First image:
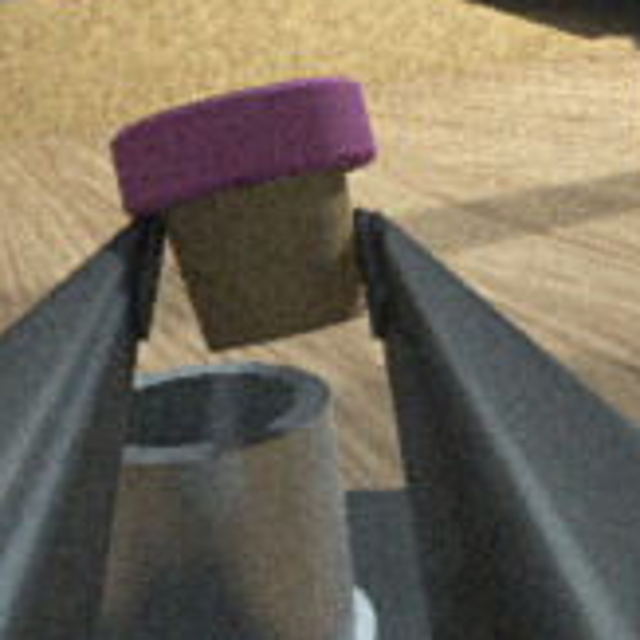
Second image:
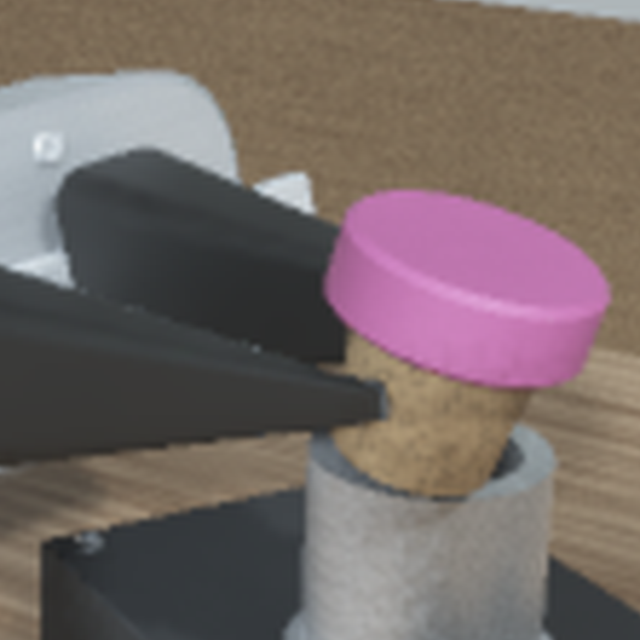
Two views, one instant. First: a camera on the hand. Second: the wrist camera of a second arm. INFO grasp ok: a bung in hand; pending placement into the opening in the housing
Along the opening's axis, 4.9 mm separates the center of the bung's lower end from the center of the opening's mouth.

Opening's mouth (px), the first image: (194, 406)
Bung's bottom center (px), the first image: (286, 333)
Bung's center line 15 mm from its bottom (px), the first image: (256, 208)
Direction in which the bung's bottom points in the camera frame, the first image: [0.23, 0.97, -0.10]
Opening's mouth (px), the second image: (430, 449)
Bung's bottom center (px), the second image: (410, 452)
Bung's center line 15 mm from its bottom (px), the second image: (447, 340)
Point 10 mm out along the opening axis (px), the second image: (435, 374)
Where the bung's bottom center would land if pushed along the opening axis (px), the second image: (408, 491)
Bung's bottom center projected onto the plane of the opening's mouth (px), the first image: (291, 373)

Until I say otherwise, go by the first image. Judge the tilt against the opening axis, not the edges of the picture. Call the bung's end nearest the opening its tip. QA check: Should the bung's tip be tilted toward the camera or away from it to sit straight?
The tip should be tilted 13° away from the camera.

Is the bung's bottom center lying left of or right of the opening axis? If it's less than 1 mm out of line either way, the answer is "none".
Right

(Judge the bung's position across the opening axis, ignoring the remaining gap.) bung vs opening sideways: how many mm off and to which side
11 mm, right

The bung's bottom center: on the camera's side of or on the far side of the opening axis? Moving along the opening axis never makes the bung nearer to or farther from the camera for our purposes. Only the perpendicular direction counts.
Far side

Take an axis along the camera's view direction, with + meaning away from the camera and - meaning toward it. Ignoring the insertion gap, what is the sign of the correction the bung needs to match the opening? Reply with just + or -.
-

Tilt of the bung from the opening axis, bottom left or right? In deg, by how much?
6 deg right

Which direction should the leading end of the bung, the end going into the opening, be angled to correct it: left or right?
left
